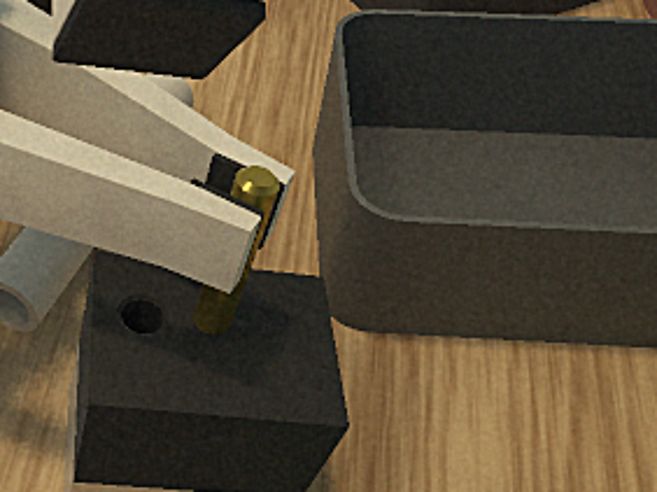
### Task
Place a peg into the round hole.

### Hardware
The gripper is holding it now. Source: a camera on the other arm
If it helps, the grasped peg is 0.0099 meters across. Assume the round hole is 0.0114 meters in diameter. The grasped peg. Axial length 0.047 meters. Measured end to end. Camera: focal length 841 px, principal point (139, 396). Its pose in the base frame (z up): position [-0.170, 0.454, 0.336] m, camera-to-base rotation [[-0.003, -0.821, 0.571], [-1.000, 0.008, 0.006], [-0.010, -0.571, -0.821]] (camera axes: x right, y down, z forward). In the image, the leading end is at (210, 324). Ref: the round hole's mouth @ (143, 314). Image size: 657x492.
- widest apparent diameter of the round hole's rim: 44 px
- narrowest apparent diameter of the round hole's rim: 33 px

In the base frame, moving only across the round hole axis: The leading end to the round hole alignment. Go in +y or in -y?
+y

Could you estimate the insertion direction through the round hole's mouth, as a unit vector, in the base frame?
[0.00, 0.17, -0.99]
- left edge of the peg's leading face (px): (197, 320)

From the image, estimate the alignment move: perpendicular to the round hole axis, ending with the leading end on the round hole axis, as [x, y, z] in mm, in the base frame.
[3.1, 17.0, 2.9]
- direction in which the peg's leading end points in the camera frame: [-0.16, 0.60, 0.78]

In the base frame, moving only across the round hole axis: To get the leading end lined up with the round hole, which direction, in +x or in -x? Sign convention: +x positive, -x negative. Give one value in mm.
3
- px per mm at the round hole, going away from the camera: 2.9
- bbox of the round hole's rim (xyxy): [121, 297, 164, 331]

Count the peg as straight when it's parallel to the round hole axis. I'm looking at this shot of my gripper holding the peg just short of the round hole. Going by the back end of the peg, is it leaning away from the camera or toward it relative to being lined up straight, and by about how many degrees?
Away from the camera, 3°

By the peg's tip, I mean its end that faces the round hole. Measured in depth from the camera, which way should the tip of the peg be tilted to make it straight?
Away from the camera
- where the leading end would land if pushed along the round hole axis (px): (208, 329)

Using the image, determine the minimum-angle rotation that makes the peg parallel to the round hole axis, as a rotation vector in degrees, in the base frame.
[0, -3, 0]
